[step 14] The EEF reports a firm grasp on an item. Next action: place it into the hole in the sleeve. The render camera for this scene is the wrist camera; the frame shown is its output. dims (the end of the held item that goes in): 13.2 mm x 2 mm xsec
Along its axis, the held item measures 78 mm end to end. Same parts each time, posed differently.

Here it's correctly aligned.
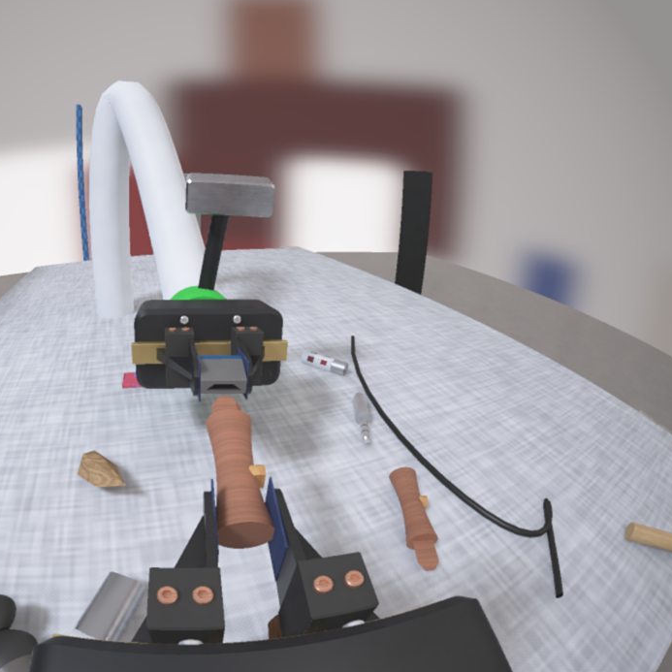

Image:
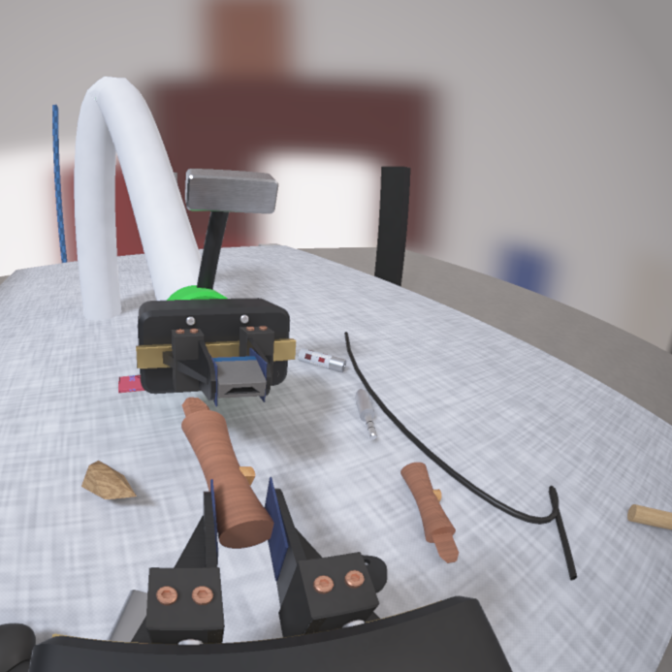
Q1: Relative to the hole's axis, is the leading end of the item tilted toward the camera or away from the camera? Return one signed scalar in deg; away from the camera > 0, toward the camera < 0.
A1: -2
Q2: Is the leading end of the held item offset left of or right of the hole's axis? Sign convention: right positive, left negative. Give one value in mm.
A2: -23
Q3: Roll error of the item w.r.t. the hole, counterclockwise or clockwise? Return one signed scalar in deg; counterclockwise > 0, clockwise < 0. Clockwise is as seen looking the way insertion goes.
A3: -15
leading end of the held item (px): (193, 398)

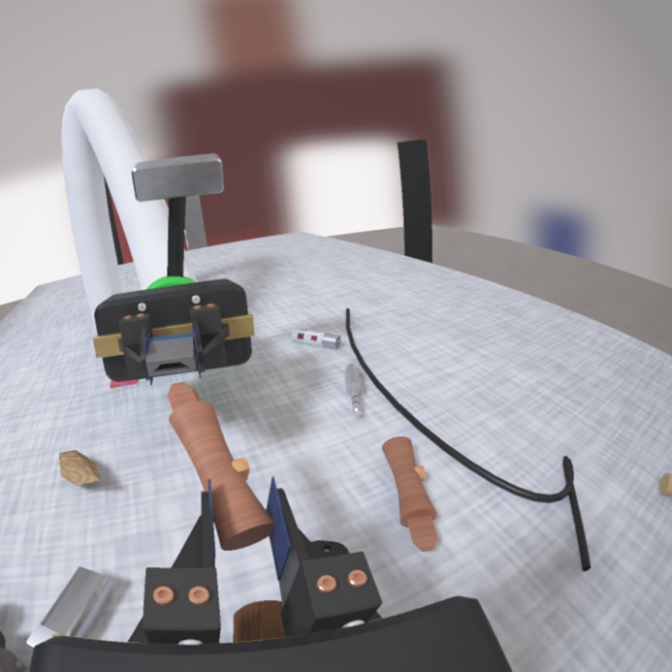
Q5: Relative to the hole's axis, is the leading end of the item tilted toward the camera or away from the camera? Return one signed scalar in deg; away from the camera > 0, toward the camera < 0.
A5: -8
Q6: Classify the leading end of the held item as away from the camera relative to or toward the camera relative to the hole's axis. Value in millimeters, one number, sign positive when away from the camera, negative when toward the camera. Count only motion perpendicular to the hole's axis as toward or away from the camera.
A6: 2
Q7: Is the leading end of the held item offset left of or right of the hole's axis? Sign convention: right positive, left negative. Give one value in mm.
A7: 4
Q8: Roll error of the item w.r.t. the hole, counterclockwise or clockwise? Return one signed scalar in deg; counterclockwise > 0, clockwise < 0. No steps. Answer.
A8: -8
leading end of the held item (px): (178, 383)

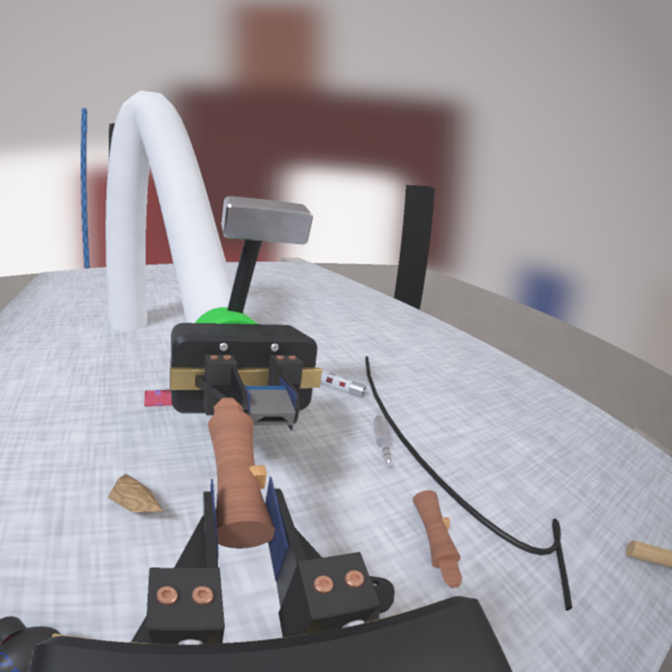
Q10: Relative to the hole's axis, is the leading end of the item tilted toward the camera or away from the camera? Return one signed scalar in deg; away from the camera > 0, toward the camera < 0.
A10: 0
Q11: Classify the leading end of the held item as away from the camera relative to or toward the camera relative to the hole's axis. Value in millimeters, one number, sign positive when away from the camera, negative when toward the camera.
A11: -19
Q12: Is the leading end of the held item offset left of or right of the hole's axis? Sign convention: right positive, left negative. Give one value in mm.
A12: -19
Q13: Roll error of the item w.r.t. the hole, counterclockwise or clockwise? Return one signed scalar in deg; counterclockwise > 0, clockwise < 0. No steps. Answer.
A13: 2
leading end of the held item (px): (227, 398)
